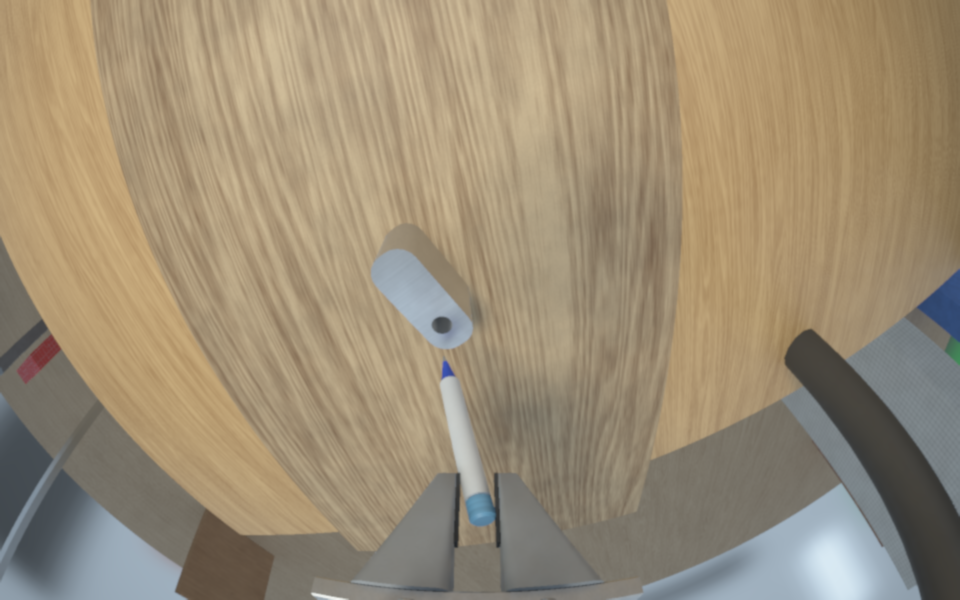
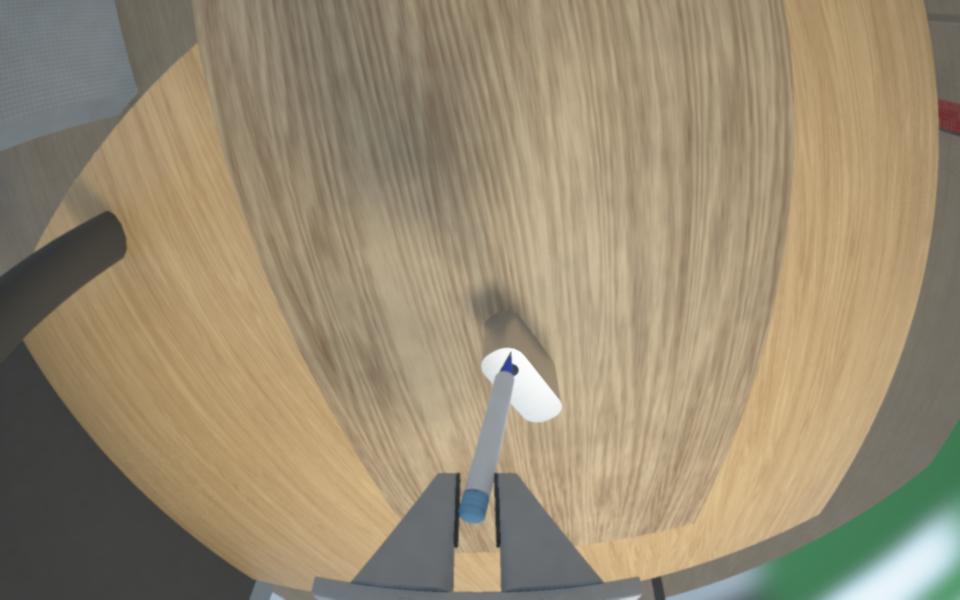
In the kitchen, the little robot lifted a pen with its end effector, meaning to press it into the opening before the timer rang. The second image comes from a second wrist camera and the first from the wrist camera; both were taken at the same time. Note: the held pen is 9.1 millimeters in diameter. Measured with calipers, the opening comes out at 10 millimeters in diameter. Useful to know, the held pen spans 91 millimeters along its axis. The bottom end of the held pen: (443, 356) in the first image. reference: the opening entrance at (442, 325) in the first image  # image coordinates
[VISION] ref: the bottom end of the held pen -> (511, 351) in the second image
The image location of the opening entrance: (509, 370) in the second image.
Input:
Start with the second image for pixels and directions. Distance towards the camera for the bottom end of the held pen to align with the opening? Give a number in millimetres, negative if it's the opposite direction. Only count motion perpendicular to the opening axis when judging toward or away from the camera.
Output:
-15.7

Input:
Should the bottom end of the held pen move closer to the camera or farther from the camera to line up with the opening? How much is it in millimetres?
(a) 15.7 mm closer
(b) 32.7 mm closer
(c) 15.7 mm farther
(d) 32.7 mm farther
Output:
c

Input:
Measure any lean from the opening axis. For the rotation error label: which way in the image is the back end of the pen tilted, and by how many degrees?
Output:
Left, 8.4°

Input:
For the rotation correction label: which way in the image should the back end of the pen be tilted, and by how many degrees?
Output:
Right, 8.4°
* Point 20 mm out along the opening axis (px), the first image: (441, 350)
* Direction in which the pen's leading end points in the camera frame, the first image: [-0.20, -0.47, 0.86]
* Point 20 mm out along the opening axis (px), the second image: (510, 396)
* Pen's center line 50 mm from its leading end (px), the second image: (493, 427)
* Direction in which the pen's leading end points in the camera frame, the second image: [0.20, -0.48, 0.85]
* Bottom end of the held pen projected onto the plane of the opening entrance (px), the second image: (510, 346)
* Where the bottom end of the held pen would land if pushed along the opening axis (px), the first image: (443, 351)

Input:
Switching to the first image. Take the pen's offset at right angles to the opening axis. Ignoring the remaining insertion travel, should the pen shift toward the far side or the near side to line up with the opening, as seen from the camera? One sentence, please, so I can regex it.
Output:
It should shift toward the near side.

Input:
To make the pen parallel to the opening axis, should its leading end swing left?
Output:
No

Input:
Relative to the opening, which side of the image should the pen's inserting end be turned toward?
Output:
Right
